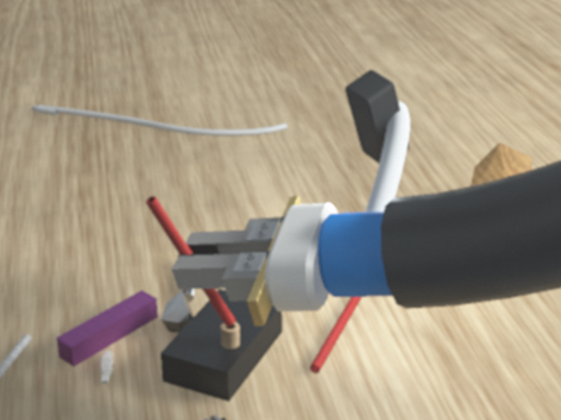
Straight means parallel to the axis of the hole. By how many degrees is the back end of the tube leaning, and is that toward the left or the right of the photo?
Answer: 23°, toward the left.

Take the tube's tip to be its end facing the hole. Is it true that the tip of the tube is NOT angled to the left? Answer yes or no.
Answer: yes

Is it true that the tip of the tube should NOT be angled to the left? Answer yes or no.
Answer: no

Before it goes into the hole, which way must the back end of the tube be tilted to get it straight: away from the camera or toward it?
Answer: The back end must be tilted 10° away from the camera.

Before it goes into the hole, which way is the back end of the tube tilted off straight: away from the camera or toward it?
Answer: The back end is tilted 10° toward the camera.
